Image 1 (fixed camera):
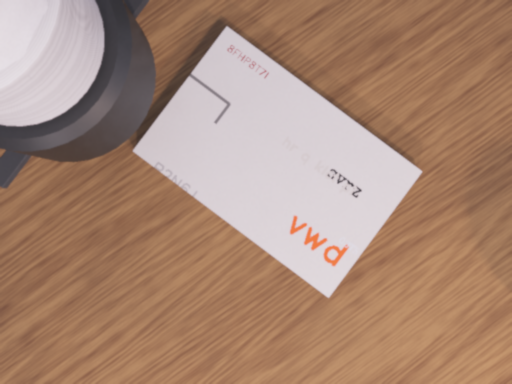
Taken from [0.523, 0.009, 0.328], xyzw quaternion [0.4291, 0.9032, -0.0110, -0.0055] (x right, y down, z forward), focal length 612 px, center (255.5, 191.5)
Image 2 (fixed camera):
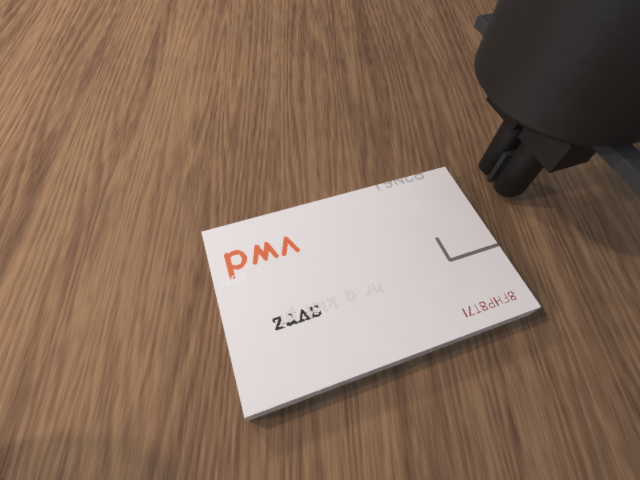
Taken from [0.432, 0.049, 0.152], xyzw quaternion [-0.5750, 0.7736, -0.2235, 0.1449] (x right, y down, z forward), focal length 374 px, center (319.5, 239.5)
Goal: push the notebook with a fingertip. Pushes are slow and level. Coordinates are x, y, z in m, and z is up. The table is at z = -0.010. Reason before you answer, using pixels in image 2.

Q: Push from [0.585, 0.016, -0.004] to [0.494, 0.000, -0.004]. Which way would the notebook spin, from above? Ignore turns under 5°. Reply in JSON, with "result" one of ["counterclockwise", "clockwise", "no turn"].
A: Center of mass: [362, 273]
Path: [286, 143] to [369, 274]
Looking along the push, its line passes 0.002 m left of the center of mass.
That leaves almost no lever to turn it.
Answer: {"result": "no turn"}
